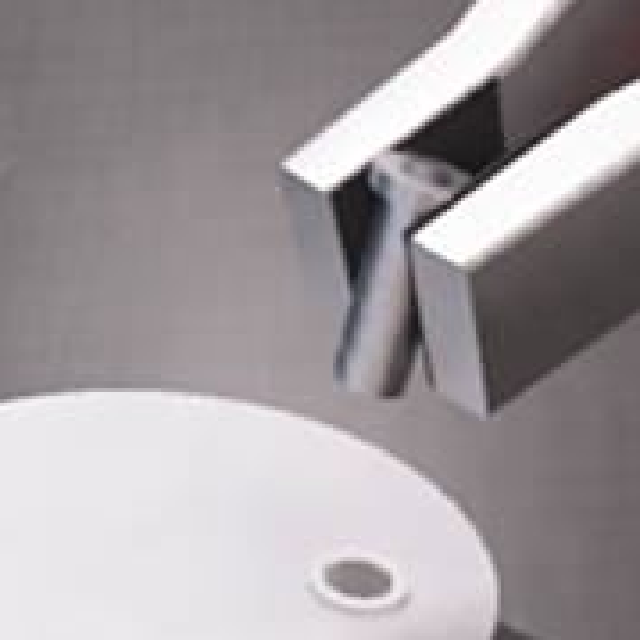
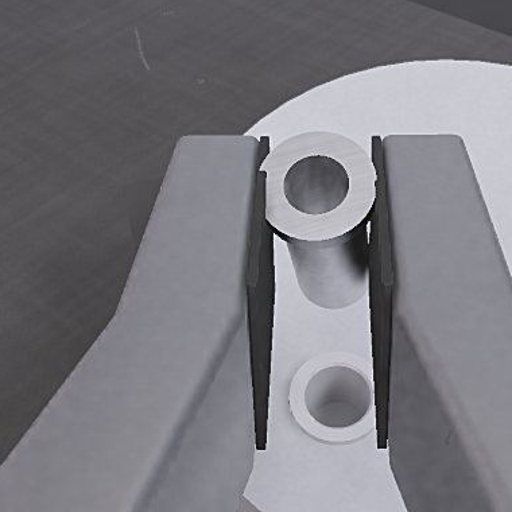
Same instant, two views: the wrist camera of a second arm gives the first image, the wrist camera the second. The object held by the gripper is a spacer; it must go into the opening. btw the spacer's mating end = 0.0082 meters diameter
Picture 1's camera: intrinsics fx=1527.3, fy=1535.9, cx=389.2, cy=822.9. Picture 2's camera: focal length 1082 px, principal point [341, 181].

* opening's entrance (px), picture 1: [359, 577]
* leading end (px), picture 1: [369, 379]
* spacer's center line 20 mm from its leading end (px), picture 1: [423, 193]
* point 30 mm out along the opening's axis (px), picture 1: [389, 338]
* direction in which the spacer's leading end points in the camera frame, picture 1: [-0.28, 0.74, 0.62]
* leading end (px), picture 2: [334, 273]
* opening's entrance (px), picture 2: [337, 395]
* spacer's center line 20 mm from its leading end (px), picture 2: [317, 193]
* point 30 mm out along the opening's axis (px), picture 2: [338, 276]
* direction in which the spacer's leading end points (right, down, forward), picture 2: [0.07, 0.44, 0.89]
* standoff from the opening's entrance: 26 mm
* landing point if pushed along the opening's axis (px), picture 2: [334, 375]
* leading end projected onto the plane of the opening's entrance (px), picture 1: [344, 585]
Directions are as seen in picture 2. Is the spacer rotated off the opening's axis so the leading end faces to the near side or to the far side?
far side
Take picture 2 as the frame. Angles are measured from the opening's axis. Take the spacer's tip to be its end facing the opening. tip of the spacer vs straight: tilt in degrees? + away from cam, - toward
+8°
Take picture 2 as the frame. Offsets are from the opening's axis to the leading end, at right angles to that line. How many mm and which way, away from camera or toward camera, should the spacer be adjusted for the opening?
3 mm toward the camera.
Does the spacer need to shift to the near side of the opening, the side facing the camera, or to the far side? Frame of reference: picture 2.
near
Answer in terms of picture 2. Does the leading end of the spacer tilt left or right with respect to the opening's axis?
right
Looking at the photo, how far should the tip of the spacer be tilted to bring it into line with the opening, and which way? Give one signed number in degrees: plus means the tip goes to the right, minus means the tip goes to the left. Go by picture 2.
-4°
